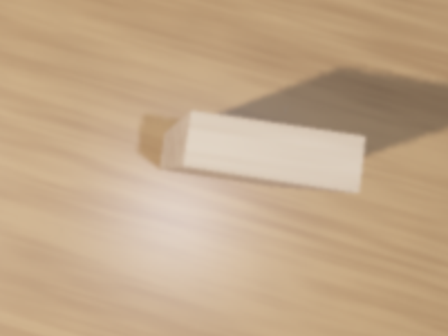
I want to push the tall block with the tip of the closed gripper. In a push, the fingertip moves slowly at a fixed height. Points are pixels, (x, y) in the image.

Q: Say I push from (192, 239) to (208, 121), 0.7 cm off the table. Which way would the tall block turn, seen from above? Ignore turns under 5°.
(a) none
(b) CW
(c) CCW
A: b
